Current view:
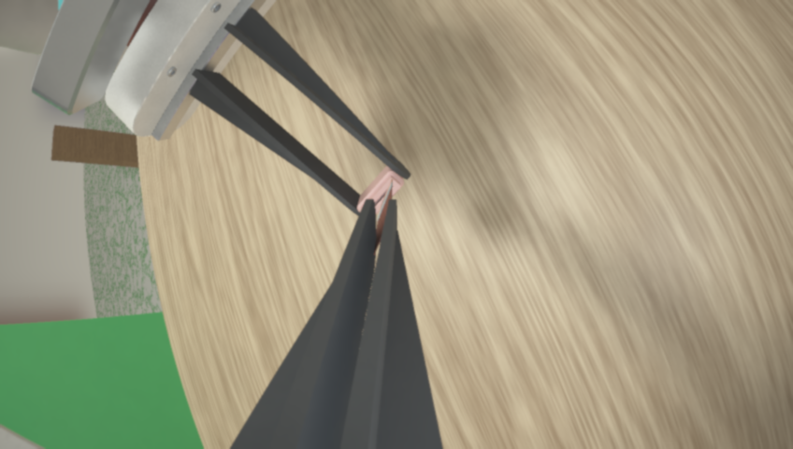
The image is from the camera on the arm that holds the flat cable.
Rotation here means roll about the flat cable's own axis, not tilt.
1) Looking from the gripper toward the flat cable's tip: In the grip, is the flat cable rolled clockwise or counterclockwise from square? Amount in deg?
clockwise, 21 degrees
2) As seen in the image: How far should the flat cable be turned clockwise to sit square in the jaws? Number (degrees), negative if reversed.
-21
